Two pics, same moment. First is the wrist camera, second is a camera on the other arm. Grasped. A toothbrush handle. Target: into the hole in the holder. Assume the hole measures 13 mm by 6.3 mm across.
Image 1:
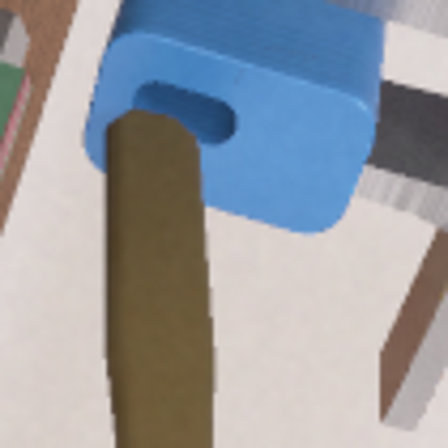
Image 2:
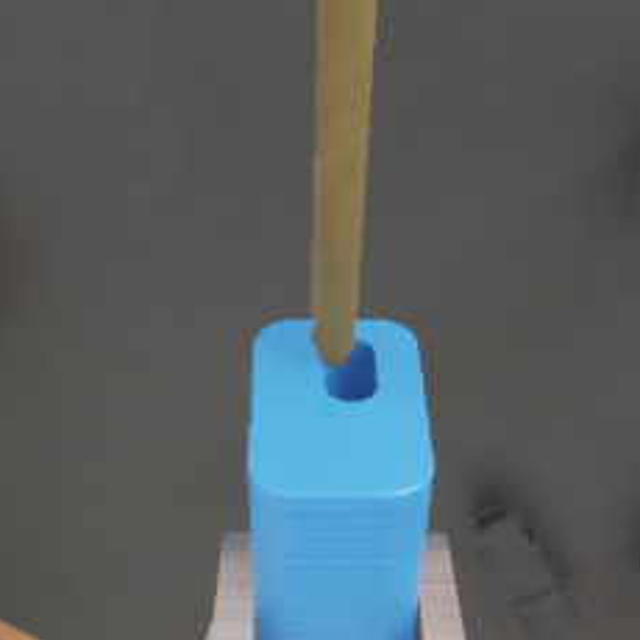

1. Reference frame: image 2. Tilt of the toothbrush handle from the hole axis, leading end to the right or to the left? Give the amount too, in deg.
Left, 1 degree

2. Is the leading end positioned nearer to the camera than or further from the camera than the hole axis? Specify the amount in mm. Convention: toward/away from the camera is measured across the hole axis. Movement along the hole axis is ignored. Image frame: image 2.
Further, 3.5 mm

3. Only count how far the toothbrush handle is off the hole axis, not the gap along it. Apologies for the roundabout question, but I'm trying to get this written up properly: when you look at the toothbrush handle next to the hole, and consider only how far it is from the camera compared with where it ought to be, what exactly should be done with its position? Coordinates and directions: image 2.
Move it closer to the camera

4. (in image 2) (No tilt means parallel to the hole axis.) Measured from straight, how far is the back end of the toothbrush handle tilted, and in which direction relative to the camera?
10°, toward the camera

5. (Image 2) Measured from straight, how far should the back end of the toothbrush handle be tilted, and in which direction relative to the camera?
10°, away from the camera
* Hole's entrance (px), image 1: [184, 113]
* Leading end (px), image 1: [151, 123]
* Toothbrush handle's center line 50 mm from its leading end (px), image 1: [162, 400]
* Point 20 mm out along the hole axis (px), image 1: [160, 206]
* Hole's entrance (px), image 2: [350, 369]
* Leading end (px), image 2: [332, 347]
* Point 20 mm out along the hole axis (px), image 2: [356, 205]
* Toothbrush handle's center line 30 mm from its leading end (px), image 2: [341, 108]
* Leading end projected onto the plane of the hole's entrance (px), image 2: [332, 352]
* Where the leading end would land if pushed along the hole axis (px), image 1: [152, 119]
